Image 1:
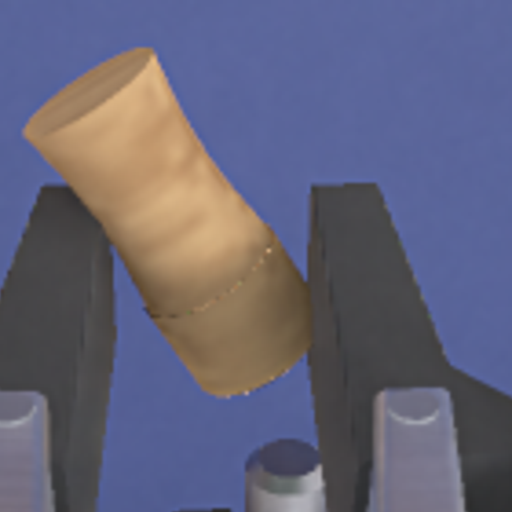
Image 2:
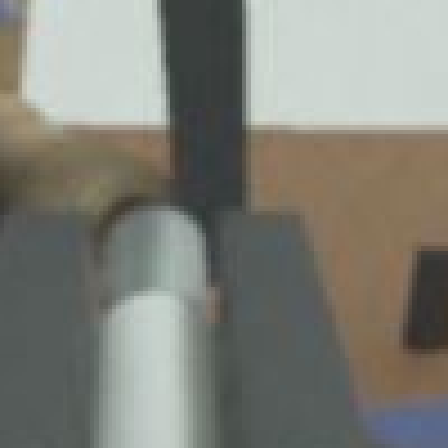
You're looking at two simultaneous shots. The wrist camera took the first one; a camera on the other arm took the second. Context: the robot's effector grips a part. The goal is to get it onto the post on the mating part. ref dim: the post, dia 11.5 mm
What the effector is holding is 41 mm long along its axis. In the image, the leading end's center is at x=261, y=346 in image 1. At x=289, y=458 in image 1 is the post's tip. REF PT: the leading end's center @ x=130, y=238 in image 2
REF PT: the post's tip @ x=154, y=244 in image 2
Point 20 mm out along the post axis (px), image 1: x=294, y=332
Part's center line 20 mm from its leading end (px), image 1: x=179, y=227
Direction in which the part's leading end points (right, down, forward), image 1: [0.52, 0.80, 0.30]
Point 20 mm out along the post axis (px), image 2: x=154, y=173
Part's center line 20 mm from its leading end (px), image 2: x=59, y=192
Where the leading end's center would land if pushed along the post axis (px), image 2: x=128, y=291
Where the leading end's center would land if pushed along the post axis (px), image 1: x=259, y=430
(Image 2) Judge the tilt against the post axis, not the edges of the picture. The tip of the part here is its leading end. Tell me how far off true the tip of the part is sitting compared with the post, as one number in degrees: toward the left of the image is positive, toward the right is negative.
-30°
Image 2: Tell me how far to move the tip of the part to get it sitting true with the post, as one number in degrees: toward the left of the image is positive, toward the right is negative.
30°
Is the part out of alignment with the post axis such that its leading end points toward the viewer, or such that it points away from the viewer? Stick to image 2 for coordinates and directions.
Toward
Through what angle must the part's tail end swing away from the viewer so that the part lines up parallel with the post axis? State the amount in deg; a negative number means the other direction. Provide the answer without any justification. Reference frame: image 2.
-6
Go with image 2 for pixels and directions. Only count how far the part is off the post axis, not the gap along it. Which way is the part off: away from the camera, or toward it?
away
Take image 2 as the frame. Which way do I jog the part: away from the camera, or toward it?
toward
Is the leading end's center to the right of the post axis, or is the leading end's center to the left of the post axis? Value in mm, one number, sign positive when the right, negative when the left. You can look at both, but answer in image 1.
-4
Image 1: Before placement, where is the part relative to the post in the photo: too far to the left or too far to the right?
It's too far to the left.
